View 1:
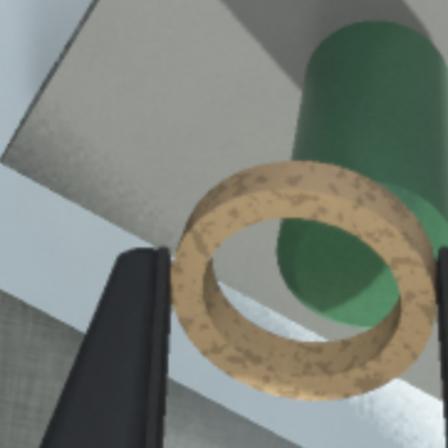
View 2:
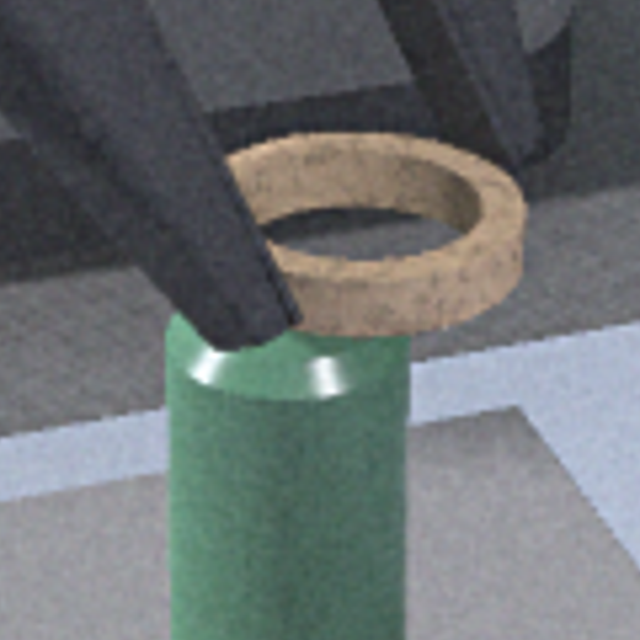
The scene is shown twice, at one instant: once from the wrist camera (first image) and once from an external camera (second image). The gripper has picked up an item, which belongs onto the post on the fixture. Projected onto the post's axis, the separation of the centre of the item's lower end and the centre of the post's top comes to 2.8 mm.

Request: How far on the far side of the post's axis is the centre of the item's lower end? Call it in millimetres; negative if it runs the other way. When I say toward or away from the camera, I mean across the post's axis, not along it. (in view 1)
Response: -1.8
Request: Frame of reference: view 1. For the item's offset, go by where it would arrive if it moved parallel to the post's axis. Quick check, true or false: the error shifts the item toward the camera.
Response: True
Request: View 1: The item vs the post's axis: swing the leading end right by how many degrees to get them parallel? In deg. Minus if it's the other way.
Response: -2
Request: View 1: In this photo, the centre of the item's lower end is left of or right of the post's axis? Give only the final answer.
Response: left
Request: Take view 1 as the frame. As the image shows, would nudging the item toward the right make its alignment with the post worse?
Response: No
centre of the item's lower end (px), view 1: (307, 266)
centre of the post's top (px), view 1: (366, 269)
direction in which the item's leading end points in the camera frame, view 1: [0.14, -0.43, 0.89]
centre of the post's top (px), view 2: (287, 312)
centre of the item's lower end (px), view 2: (357, 260)
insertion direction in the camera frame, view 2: [-0.01, 0.92, 0.40]
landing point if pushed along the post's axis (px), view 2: (356, 292)
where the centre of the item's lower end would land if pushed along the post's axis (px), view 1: (309, 249)
